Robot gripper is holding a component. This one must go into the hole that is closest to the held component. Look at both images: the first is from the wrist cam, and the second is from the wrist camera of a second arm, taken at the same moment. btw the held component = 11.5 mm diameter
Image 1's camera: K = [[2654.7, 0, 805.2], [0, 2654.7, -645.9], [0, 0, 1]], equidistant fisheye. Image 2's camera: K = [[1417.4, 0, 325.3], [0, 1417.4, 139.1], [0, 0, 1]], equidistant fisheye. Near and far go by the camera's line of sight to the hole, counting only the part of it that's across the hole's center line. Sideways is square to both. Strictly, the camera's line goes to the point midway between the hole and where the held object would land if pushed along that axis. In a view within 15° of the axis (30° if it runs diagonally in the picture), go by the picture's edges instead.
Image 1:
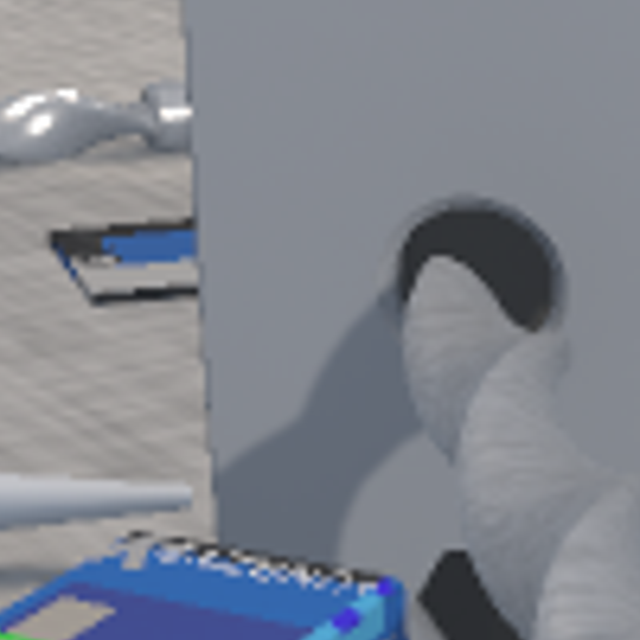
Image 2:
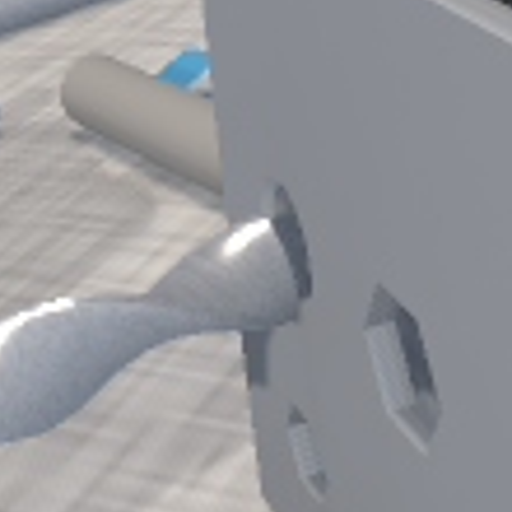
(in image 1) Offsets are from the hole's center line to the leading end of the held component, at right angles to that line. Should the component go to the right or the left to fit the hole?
It should go to the left.
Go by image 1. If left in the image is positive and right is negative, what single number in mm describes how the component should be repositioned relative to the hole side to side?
+1.2 mm
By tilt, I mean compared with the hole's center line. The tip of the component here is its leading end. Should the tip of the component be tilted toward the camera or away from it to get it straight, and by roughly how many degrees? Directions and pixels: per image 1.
Toward the camera, 10°
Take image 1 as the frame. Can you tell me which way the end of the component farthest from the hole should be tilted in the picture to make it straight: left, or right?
Left
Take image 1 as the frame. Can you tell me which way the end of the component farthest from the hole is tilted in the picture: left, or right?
Right
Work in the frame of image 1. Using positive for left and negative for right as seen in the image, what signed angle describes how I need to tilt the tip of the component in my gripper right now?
-14°
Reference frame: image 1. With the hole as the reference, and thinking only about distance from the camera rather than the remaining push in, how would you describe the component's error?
Further from the camera than the target
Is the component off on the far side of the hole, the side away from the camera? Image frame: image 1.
Yes
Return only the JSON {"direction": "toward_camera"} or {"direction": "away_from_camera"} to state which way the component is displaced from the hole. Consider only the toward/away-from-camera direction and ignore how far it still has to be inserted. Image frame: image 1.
{"direction": "away_from_camera"}
